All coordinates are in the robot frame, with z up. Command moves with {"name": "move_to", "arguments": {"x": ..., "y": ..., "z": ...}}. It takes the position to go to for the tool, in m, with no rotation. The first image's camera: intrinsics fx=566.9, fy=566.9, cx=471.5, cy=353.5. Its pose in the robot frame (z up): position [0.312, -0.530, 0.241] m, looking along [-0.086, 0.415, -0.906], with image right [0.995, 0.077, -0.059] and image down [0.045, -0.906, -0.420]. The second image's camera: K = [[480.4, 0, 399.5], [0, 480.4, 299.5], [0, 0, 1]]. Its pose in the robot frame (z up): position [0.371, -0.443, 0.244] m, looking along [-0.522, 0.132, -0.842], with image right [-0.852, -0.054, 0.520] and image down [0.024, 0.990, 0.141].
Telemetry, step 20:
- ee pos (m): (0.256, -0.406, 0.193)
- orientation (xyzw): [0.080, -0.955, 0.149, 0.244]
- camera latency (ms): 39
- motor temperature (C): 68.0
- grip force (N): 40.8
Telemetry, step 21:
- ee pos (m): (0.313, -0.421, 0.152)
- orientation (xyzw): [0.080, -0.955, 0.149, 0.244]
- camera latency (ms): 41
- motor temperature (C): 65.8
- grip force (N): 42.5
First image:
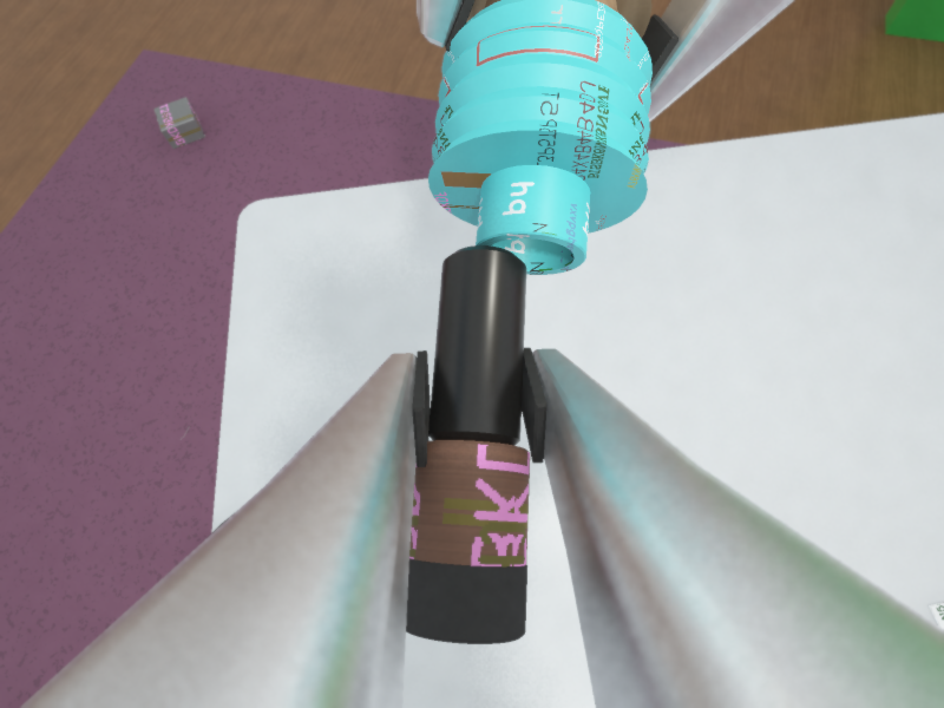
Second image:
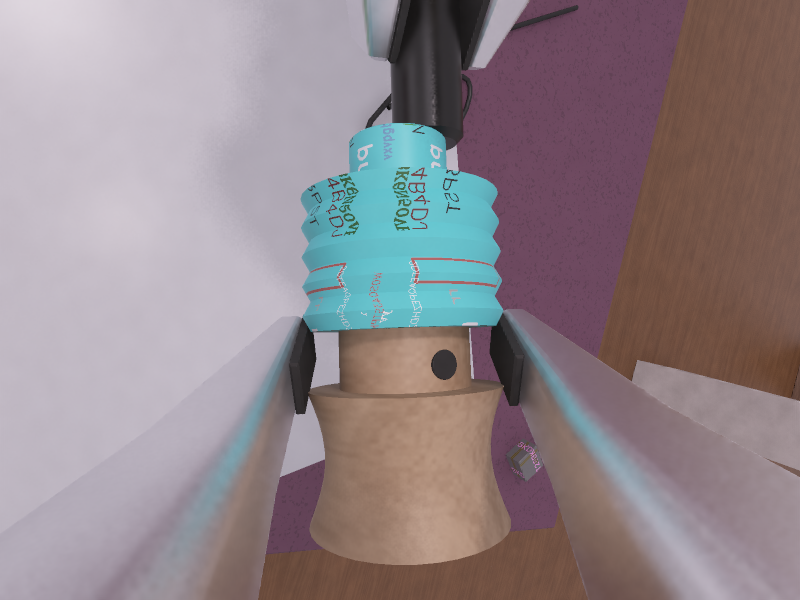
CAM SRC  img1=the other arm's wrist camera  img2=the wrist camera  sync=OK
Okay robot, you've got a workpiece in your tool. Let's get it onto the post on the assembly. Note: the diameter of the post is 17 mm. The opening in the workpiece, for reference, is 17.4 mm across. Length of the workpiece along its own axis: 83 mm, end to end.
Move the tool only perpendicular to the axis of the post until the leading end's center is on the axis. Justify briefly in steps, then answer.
Now at (0.313, -0.421, 0.152)
Move by (-0.009, 0.000, 0.000)
x: 0.313 - 0.009 = 0.304
y: -0.421 + 0.000 = -0.421
z: 0.152 + 0.000 = 0.152
Answer: {"name": "move_to", "arguments": {"x": 0.304, "y": -0.421, "z": 0.152}}

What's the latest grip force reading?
42.5 N

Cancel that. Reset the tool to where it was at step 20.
{"name": "move_to", "arguments": {"x": 0.256, "y": -0.406, "z": 0.193}}

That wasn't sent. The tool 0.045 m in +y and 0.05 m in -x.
{"name": "move_to", "arguments": {"x": 0.263, "y": -0.376, "z": 0.152}}
